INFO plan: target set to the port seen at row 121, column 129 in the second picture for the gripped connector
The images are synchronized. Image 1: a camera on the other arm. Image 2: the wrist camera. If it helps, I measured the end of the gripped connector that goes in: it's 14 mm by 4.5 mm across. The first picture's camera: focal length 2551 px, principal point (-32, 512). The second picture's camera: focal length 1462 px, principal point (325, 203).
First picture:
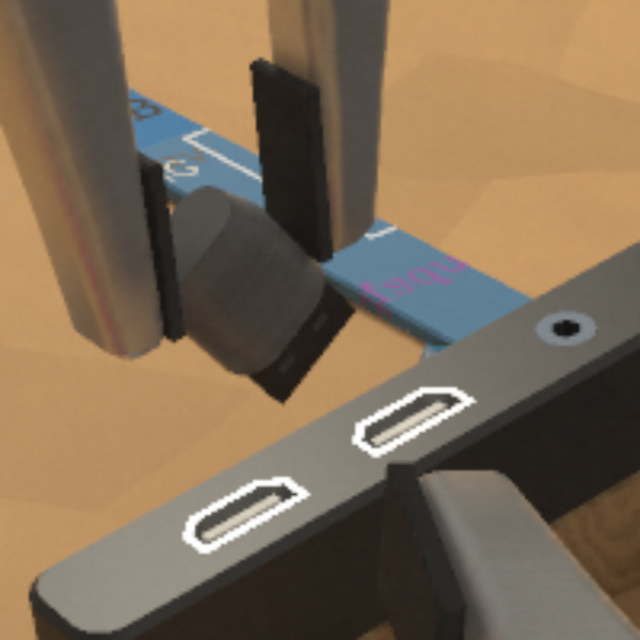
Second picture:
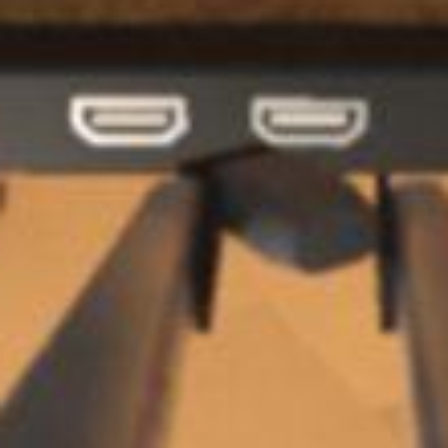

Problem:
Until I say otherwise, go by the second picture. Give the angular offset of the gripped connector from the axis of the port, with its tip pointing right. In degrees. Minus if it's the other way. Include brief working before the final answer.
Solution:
Tip at (222, 166)
20 mm back along its center line: (300, 216)
If it were straight, that would be at (211, 230)
The difference has a component of 83.5 px right
At about 8.01 px/mm, that's 83.5 / 8.01 = 10.4 mm
Its back end leans asin(10.4 / 20) = 31° that way, so its tip points left
So: -31
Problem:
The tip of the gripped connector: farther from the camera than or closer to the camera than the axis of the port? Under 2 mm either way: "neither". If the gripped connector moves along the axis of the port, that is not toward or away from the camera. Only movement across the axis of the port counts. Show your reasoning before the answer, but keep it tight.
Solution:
The second picture: tip at (222, 166), port at (129, 121)
The first picture: tip at (308, 351), port at (408, 417)
Let g be the gap along the axis, d the offset away from the second picture's camera, and s the offset to the right in the second picture
s ≈ 14.2 mm
In the second picture it looks 1.8 mm out along the axis: 0.39 g + 0.92 d - 0.08 s = 1.8
In the first picture it looks 8.7 mm out along the axis: 0.8 g + 0.55 d - 0.24 s = 8.7
Solving: g = 18.3 mm, d = -4.6 mm
So: closer
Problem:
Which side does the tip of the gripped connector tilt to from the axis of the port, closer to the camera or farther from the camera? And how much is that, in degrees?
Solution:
farther, 11°
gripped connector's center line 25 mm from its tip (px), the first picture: (201, 252)
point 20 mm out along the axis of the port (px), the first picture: (399, 285)
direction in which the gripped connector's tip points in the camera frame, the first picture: [0.57, 0.40, 0.72]
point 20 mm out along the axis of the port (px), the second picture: (111, 176)
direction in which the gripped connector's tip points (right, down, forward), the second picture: [-0.55, -0.33, 0.77]
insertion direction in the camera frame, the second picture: [0.00, -0.42, 0.91]
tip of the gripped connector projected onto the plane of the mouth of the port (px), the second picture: (230, 116)
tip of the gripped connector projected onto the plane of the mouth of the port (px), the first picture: (319, 472)
